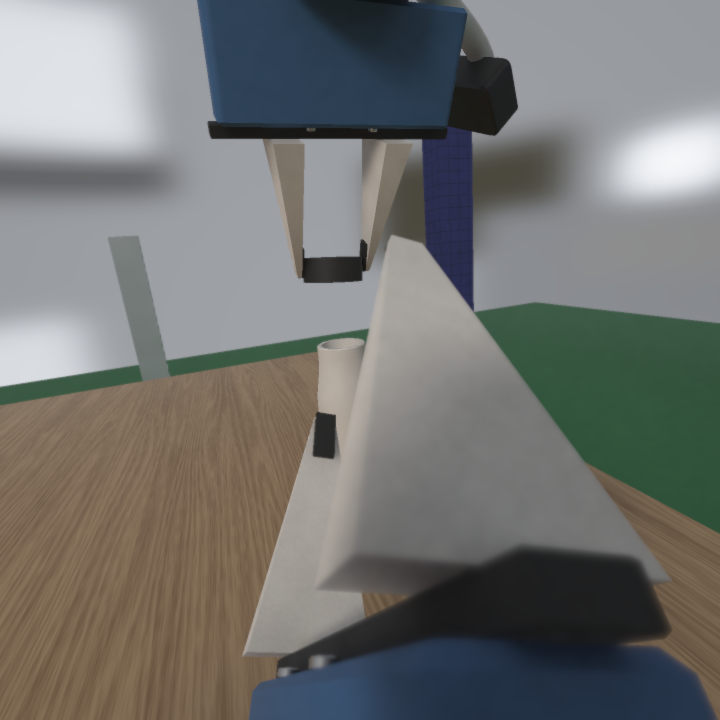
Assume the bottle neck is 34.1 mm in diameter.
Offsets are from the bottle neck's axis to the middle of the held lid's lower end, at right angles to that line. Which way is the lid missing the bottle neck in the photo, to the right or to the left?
It's missing it to the left.

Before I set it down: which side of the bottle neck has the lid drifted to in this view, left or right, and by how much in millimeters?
Left, 1.1 millimeters

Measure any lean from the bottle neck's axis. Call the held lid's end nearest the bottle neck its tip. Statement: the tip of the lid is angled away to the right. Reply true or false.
false

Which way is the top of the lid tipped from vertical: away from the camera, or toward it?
away

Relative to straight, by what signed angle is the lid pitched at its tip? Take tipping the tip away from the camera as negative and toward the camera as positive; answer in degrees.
+2°
